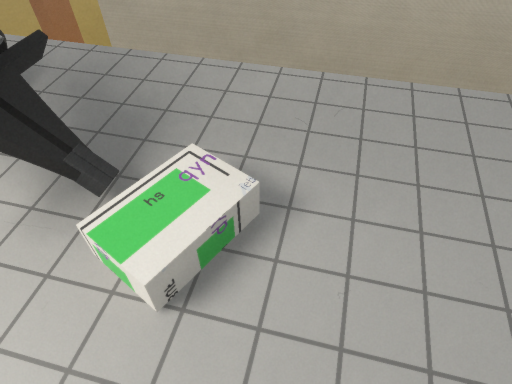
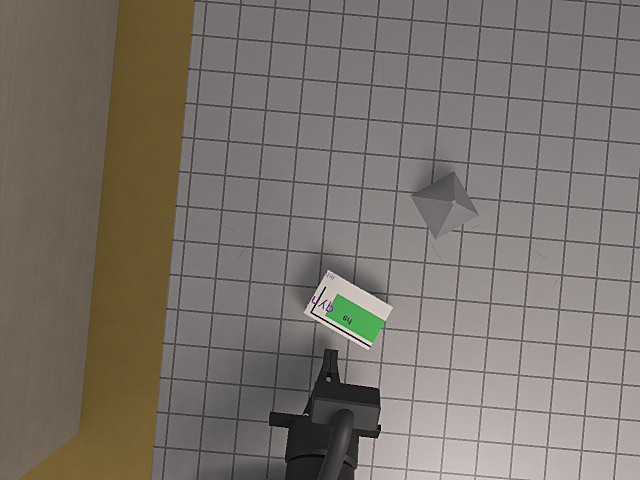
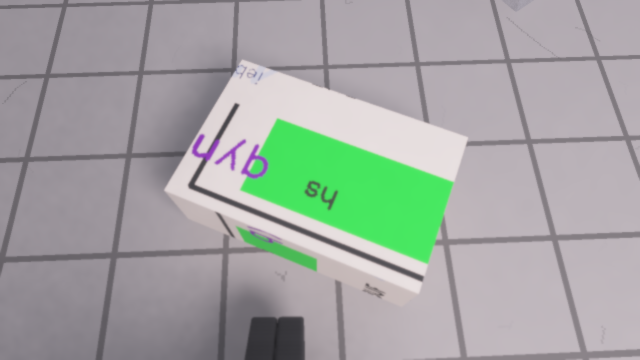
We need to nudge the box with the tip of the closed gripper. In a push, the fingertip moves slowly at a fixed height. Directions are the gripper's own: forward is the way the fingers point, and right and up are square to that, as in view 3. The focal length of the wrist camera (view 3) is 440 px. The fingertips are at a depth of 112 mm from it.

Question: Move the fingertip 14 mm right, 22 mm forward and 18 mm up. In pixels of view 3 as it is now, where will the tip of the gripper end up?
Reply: (333, 228)

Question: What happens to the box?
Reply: It slides, and turns counterclockwise by about 15° (seen from above).
